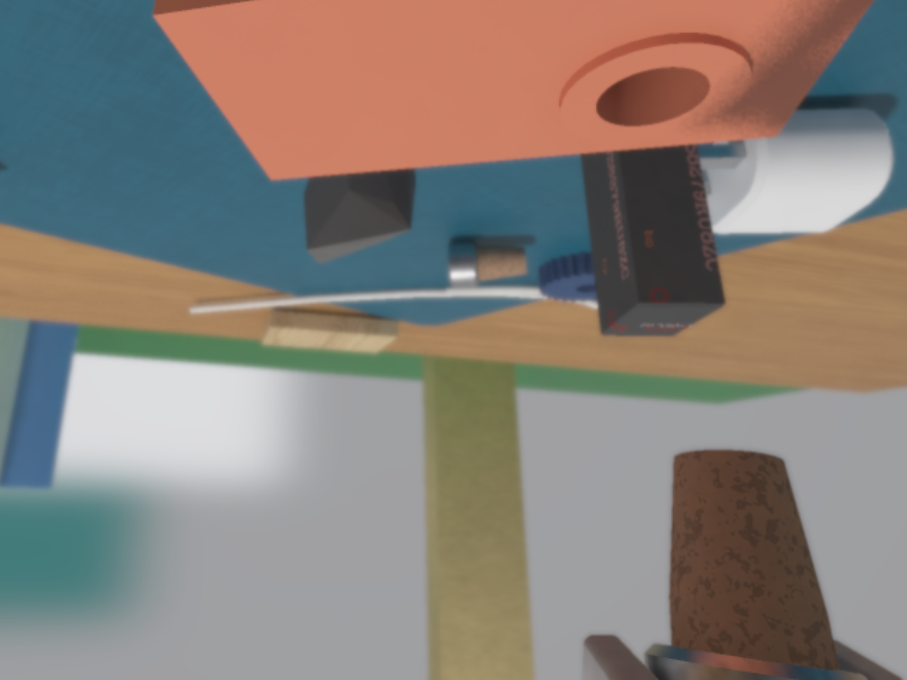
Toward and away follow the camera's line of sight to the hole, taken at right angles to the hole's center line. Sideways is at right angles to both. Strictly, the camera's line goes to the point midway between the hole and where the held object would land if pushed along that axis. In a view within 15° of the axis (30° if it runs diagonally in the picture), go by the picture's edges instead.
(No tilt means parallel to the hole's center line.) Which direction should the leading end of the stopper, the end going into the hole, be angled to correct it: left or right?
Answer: left
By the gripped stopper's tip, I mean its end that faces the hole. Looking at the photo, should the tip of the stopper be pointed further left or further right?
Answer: It should be pointed further left.
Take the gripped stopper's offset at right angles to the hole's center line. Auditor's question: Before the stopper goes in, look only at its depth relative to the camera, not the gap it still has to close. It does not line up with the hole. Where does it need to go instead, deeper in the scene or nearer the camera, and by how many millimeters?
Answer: Deeper in the scene, 3 mm
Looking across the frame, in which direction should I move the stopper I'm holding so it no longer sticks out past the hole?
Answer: To the left.
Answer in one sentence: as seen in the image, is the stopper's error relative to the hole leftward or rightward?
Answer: Its error is rightward.
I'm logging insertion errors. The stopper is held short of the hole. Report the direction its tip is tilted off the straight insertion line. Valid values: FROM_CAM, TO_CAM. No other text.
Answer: FROM_CAM
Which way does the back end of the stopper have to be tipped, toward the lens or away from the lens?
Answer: Away from the lens
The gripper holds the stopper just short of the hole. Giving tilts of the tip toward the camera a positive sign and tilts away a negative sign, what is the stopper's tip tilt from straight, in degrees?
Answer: -7.8°
